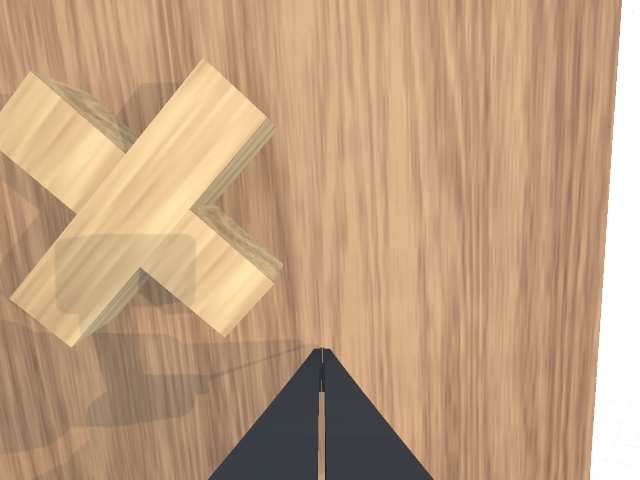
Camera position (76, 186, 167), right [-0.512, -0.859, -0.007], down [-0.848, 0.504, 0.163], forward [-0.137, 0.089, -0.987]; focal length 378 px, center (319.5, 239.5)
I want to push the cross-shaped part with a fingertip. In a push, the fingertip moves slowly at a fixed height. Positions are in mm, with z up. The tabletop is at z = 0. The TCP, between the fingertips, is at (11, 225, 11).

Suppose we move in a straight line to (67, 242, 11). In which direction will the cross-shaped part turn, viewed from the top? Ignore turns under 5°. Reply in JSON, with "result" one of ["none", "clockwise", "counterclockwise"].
{"result": "none"}
